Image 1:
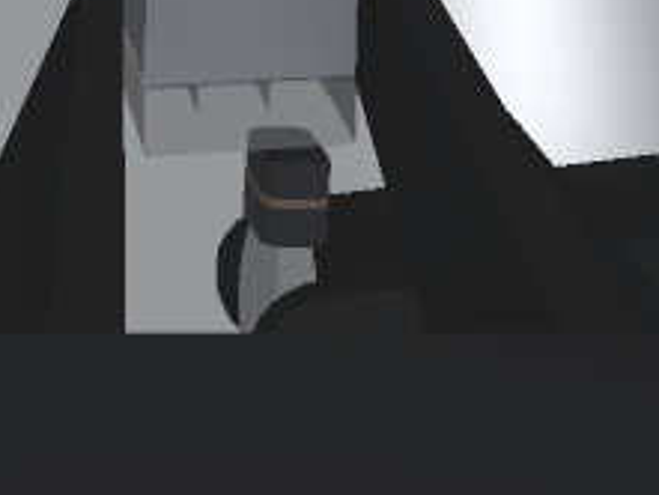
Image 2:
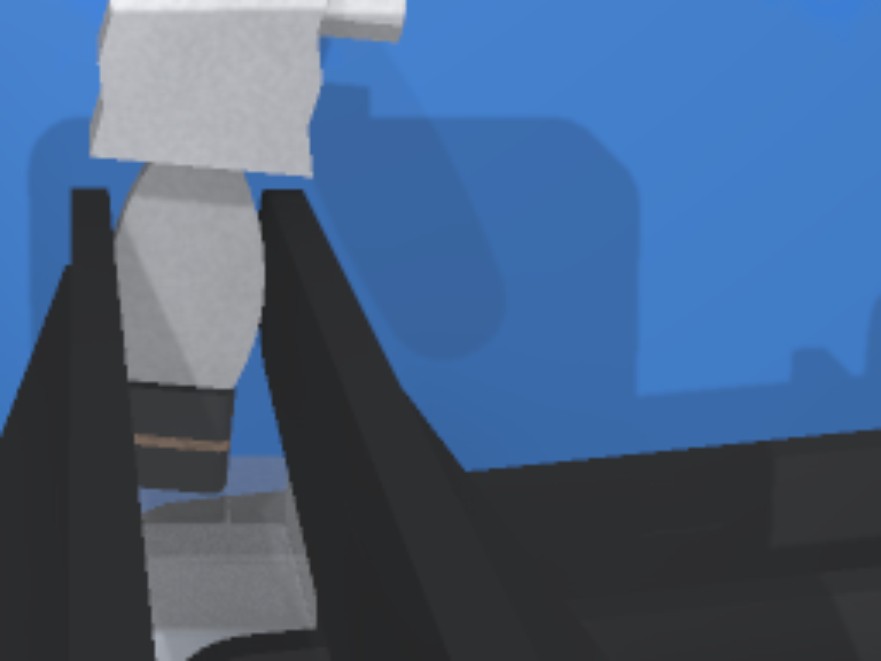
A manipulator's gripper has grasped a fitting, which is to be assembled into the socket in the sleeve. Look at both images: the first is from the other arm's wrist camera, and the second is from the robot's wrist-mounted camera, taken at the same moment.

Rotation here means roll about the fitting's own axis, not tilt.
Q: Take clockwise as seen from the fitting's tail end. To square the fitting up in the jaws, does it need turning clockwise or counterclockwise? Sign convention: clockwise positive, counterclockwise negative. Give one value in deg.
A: -0.9
